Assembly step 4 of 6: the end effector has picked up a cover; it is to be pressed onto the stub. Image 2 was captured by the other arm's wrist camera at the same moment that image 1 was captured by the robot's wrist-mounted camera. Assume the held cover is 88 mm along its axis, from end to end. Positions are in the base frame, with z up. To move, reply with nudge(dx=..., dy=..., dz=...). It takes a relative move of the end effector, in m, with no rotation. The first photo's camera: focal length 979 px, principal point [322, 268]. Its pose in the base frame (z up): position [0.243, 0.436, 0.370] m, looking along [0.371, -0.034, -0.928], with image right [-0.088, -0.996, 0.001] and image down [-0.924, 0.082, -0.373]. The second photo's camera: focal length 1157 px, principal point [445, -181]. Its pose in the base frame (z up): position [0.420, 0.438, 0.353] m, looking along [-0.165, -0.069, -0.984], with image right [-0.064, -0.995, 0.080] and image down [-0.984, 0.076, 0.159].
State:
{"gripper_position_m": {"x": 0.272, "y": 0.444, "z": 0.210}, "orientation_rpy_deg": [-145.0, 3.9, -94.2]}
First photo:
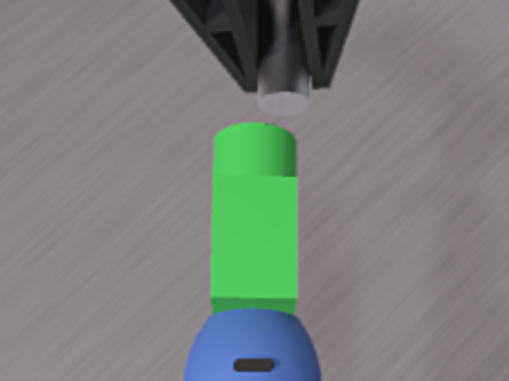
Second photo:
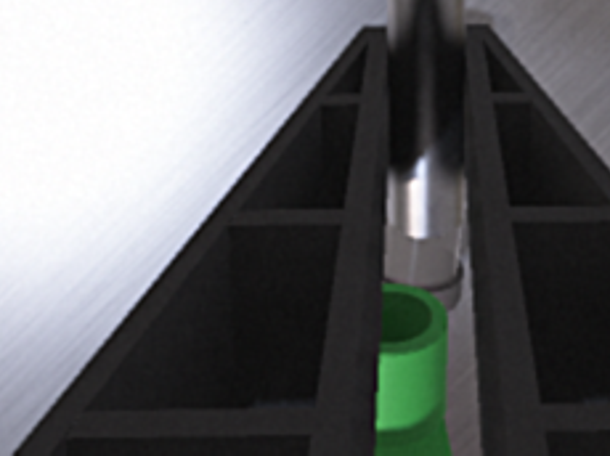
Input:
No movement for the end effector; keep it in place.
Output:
nudge(dx=0.000, dy=0.000, dz=0.000)
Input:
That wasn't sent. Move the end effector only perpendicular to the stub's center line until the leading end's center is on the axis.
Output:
nudge(dx=0.000, dy=-0.005, dz=-0.006)
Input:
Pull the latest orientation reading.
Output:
[-145.0, 3.9, -94.2]
